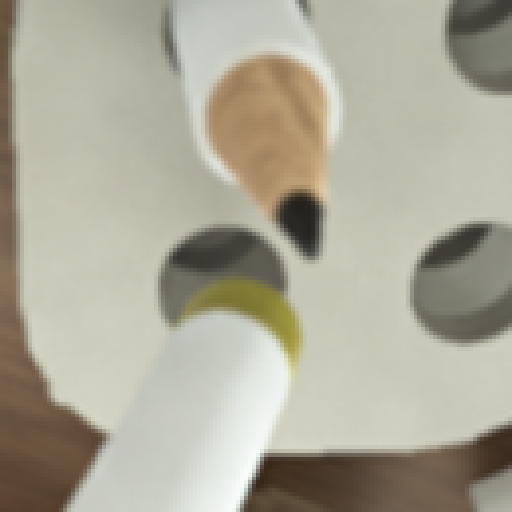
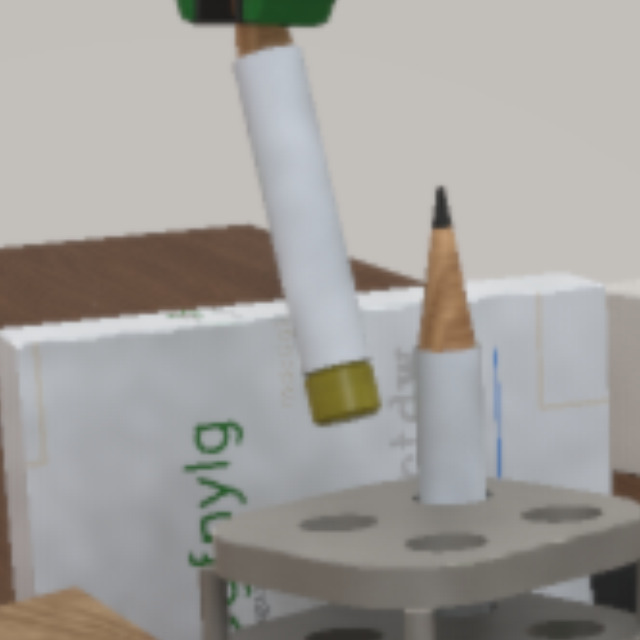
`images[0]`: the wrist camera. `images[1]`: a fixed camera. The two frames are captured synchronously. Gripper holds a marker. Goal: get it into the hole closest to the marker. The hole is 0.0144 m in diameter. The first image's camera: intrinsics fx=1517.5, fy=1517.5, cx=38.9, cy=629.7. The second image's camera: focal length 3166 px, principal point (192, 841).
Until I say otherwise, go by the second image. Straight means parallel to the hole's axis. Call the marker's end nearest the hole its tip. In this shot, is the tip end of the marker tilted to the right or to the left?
It's tilted to the right.
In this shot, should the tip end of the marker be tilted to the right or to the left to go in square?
It should be tilted to the left.
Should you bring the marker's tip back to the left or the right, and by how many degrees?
The left, 10°
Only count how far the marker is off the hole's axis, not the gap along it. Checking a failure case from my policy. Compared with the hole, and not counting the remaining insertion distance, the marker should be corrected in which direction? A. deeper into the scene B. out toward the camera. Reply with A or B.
B
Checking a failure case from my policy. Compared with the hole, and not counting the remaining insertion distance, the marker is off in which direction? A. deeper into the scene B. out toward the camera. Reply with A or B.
A
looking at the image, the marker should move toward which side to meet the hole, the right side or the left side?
the left side
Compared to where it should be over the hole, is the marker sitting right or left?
right
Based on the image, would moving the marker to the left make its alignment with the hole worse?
No
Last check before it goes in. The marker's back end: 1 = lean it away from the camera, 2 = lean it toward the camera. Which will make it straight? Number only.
2
